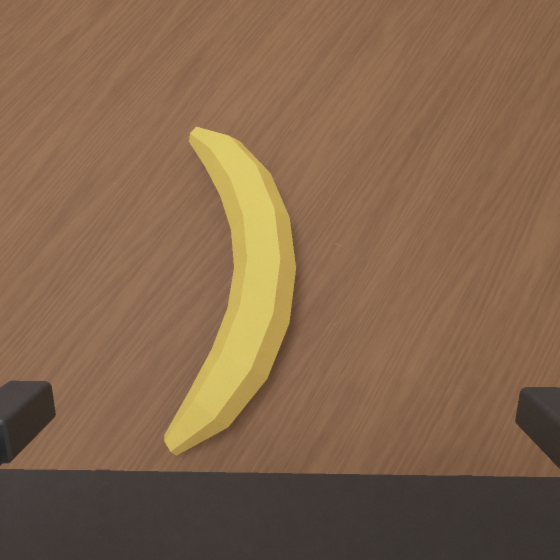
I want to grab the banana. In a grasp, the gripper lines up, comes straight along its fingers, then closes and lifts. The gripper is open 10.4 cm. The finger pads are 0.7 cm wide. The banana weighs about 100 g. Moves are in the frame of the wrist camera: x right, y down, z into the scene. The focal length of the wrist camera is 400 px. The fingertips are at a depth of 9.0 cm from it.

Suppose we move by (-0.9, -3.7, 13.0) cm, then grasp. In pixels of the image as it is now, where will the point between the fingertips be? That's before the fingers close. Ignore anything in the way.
(264, 262)

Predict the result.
It's held firmly, and lifts cleanly.

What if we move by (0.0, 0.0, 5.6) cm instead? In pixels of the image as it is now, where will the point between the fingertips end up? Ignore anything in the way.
(282, 355)

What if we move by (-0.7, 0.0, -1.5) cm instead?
(249, 426)

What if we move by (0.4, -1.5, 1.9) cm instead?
(297, 325)

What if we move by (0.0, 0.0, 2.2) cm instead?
(283, 378)
